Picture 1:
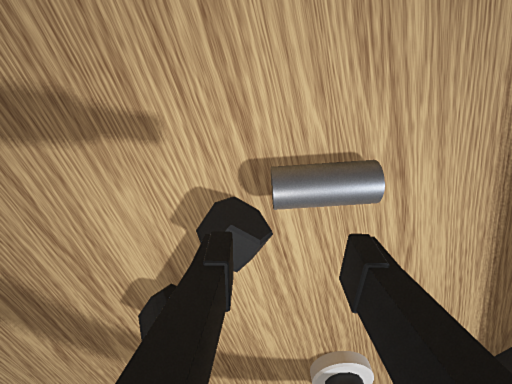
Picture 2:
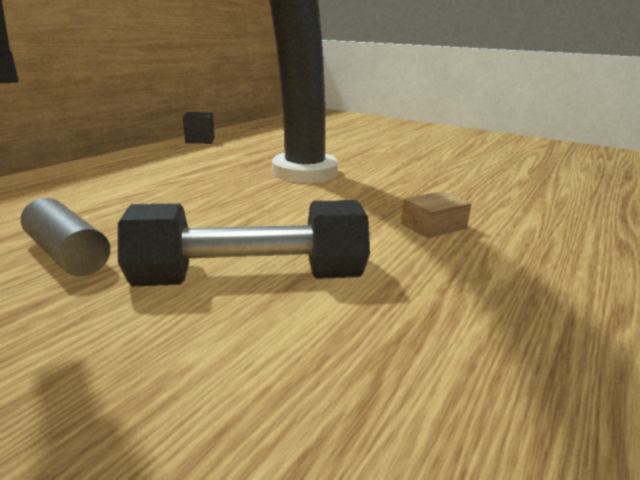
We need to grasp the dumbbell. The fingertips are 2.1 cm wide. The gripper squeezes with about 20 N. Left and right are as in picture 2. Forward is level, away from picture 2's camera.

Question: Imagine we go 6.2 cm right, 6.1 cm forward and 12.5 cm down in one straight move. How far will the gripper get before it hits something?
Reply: About 11.7 cm
